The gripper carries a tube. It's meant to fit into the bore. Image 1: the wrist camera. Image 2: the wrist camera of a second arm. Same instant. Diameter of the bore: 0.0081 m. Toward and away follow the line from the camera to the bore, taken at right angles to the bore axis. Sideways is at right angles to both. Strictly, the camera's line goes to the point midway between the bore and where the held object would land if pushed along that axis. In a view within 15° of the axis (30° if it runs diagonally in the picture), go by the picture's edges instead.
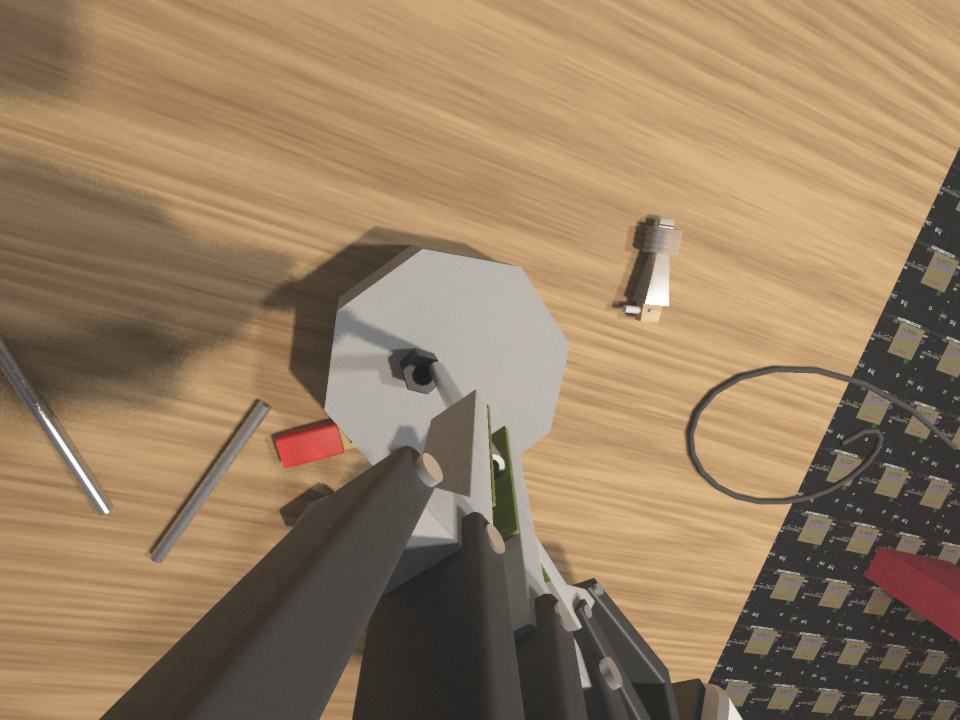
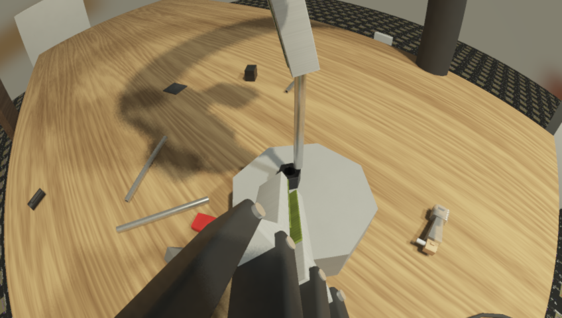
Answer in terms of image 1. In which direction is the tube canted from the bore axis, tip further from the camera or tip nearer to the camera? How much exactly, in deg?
Further, 3°

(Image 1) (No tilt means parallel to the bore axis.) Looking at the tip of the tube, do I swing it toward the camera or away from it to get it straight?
Toward
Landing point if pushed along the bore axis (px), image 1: [435, 366]
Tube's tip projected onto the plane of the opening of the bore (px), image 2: [297, 170]
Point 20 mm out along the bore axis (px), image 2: [289, 150]
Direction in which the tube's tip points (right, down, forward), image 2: [0.02, 0.73, 0.68]
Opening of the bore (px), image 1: [423, 375]
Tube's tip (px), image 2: [298, 166]

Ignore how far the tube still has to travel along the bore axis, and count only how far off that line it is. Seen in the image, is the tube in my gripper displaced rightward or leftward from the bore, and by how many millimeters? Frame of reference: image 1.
Rightward, 6.1 mm

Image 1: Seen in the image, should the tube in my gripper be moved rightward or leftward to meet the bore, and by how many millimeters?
Leftward, 6.1 mm
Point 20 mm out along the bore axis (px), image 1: [429, 389]
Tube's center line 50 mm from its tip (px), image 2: [299, 105]
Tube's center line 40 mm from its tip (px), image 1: [452, 397]
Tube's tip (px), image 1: [437, 369]

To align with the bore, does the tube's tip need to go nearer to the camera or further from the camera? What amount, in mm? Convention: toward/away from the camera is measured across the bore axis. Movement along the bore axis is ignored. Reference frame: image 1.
Further, 0.7 mm
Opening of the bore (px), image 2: [289, 170]

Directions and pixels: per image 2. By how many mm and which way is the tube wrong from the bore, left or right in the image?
6.1 mm right

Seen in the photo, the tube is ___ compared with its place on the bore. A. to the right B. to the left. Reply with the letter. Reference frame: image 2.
A
